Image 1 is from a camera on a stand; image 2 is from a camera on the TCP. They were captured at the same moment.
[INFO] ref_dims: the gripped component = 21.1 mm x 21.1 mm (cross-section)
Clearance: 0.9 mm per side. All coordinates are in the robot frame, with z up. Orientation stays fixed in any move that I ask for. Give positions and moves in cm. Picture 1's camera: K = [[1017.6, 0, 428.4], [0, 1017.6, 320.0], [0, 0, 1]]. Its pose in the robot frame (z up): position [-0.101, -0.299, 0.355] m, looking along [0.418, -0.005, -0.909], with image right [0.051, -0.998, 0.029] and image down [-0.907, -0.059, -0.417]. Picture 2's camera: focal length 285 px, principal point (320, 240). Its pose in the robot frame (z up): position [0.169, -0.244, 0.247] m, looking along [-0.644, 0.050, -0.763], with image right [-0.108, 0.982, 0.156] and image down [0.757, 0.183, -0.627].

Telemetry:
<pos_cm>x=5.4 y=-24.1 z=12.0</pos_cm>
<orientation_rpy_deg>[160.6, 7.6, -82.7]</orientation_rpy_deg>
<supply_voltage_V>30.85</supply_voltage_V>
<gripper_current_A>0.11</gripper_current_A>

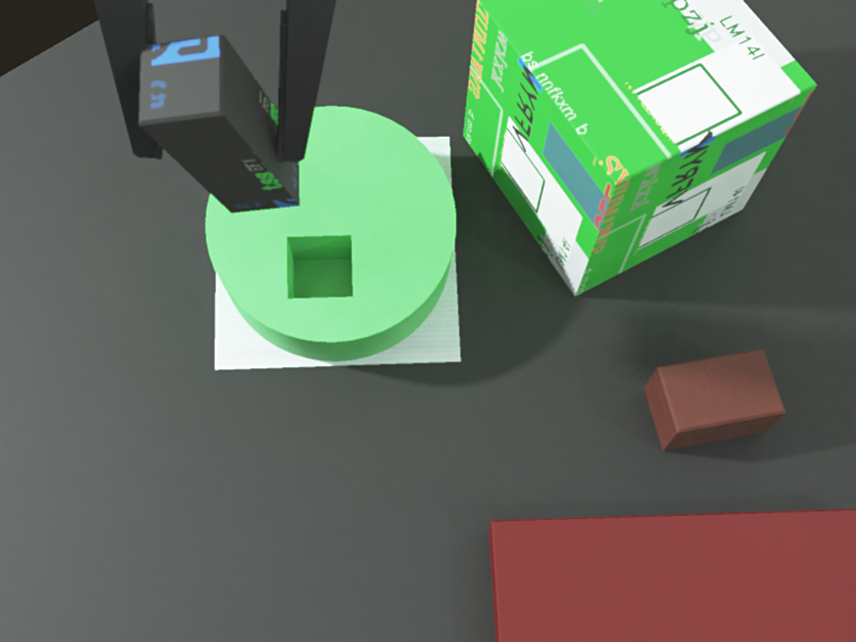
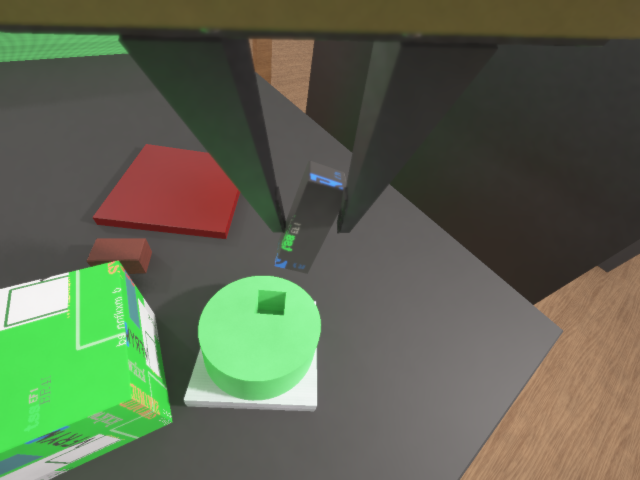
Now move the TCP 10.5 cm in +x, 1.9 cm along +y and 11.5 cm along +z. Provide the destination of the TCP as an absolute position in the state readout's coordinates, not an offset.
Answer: x=15.9 y=-22.2 z=23.5
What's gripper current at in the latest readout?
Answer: 0.11 A
